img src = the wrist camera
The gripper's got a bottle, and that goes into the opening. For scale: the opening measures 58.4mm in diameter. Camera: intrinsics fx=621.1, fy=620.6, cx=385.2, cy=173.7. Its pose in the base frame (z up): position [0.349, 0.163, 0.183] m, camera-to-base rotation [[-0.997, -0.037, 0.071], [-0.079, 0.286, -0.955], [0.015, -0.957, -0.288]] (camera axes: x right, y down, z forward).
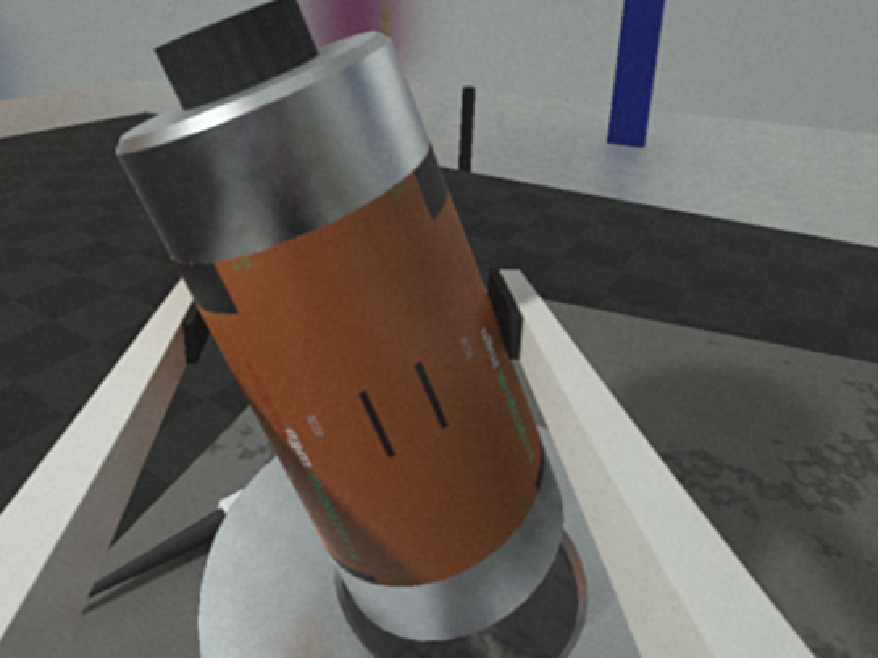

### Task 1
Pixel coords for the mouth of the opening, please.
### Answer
(458, 561)
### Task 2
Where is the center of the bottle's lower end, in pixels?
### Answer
(452, 527)
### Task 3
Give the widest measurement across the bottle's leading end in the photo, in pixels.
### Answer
217
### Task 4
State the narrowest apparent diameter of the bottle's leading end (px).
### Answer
174
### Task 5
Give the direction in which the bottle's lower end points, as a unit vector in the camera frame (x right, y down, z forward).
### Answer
[0.36, 0.89, 0.28]
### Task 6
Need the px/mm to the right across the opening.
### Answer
4.0
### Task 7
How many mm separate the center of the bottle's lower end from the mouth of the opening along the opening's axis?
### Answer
12.1 mm
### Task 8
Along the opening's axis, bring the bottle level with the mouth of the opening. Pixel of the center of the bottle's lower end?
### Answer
(450, 565)
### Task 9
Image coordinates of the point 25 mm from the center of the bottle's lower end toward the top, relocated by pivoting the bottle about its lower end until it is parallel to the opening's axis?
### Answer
(457, 441)
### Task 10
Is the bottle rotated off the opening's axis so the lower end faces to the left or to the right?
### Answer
right
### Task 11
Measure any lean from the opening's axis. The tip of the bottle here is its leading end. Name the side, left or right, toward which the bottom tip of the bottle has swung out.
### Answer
right
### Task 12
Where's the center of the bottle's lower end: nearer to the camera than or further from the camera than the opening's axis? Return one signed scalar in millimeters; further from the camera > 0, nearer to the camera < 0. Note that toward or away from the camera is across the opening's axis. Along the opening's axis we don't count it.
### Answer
-1.5
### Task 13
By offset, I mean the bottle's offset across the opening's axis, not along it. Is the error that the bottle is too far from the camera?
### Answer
No
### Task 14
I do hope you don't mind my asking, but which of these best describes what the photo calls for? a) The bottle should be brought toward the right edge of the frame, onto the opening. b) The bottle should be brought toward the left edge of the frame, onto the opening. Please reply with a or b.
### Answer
a
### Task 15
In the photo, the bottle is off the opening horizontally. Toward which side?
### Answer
The left side
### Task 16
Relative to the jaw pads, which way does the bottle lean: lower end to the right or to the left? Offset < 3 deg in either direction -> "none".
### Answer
right
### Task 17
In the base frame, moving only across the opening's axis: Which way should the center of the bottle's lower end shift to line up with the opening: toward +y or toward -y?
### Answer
-y
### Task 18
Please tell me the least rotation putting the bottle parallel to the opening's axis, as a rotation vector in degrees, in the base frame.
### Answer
[2, -22, 0]
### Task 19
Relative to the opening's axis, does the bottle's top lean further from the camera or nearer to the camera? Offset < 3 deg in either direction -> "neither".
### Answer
nearer
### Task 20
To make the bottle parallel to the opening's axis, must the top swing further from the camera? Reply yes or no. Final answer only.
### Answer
yes
